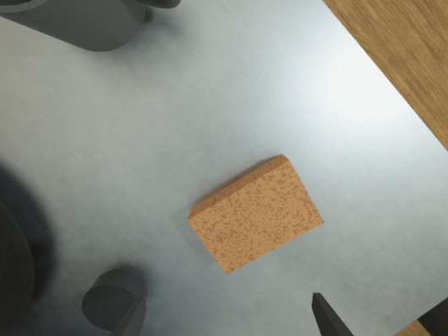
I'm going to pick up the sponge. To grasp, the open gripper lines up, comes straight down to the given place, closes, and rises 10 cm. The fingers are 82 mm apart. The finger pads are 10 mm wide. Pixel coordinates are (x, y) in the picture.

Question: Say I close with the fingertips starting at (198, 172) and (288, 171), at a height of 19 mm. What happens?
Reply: A finger hits the sponge on the way in.
